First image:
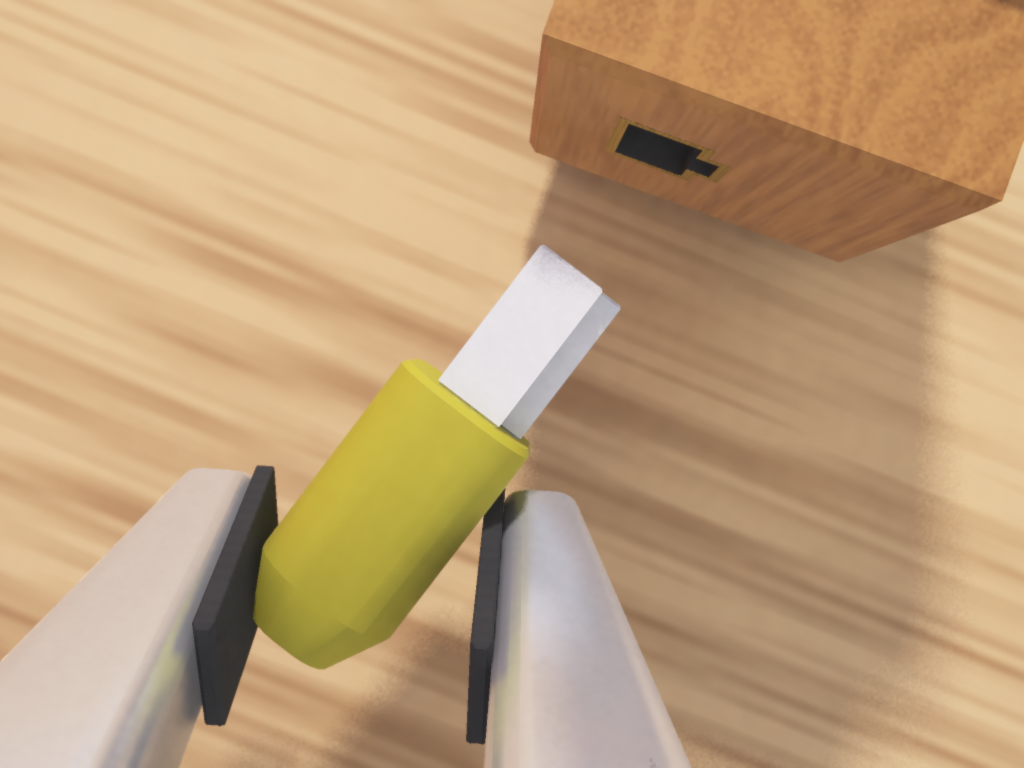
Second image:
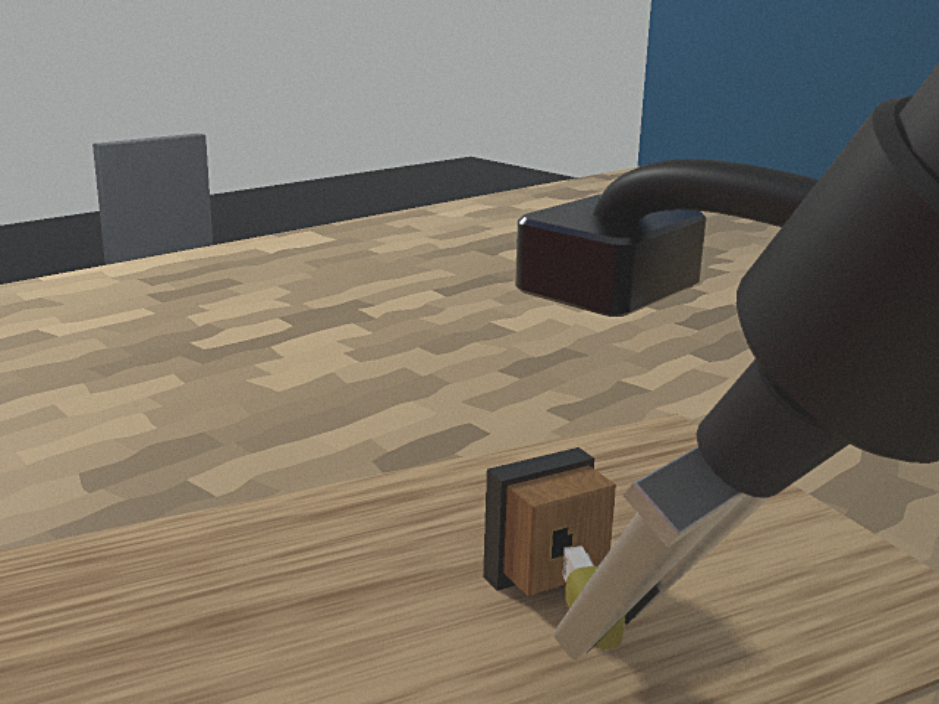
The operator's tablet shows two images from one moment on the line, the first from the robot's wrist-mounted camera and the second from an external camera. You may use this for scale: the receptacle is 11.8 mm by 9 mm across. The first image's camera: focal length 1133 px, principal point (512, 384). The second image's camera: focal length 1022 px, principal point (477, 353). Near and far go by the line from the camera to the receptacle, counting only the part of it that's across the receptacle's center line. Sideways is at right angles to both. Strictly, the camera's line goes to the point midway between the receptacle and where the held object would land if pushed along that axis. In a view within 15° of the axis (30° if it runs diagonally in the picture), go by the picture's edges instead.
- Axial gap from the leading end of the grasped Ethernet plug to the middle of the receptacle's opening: 13 mm
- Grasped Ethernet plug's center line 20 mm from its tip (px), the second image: (589, 594)

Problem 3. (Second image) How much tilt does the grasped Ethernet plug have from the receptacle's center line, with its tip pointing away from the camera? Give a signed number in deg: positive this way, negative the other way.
10

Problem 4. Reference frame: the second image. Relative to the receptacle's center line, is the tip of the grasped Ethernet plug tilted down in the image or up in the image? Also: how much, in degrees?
15 degrees up
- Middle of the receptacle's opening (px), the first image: (656, 150)
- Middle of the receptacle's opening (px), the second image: (559, 543)
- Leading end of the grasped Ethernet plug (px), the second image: (572, 560)
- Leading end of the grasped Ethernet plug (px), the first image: (572, 271)
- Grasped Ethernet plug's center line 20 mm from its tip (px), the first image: (438, 446)
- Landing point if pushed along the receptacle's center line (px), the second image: (551, 542)
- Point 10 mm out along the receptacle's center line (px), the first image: (619, 253)
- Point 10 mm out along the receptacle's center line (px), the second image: (575, 556)

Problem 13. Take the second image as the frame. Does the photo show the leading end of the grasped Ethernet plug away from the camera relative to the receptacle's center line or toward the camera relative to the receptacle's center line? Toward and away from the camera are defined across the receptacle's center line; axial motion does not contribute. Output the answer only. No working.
Toward

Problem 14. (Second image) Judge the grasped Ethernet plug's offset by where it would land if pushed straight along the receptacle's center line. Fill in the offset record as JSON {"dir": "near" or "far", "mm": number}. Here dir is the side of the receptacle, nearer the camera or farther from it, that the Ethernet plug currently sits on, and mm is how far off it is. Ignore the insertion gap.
{"dir": "near", "mm": 3}
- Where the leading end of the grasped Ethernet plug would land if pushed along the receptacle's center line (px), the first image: (621, 135)

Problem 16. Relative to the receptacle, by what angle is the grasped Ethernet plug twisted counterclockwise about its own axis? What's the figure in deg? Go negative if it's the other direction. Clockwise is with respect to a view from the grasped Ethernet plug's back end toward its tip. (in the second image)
2

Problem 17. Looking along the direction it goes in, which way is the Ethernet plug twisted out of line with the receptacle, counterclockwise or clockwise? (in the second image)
It's twisted 2° counterclockwise out of line.
